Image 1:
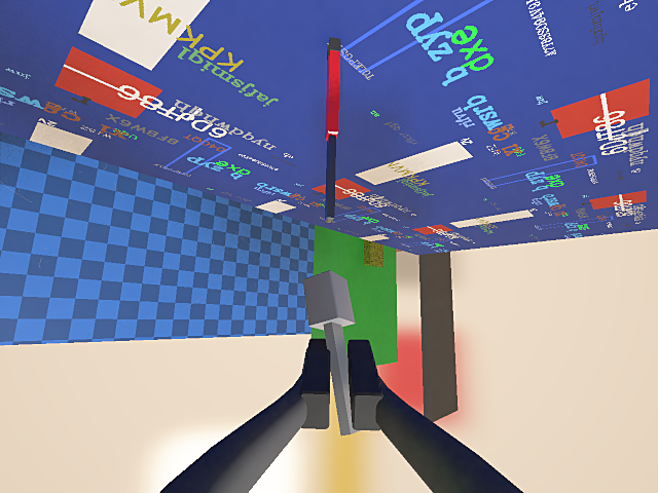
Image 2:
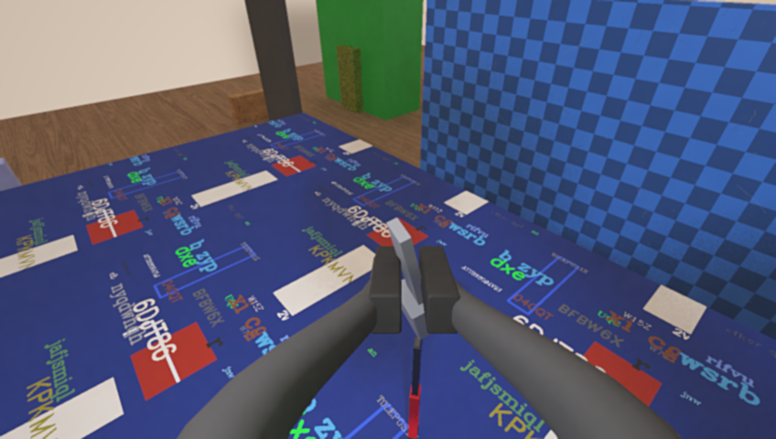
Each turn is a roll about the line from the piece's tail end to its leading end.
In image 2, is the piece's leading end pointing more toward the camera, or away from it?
Away
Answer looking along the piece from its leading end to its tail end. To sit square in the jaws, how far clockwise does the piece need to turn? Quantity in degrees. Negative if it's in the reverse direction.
-26
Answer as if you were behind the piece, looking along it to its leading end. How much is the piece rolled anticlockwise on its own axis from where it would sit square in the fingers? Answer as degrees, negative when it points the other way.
+26
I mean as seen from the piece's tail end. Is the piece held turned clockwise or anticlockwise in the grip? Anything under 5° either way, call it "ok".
Anticlockwise
